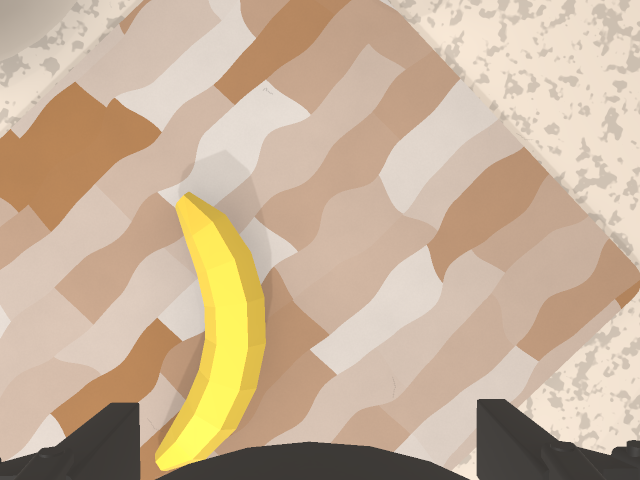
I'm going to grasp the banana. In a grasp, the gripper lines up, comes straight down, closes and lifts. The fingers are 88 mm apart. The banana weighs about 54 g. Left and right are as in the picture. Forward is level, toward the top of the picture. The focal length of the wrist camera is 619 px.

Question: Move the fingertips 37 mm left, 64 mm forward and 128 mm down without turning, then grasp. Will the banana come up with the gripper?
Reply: No.
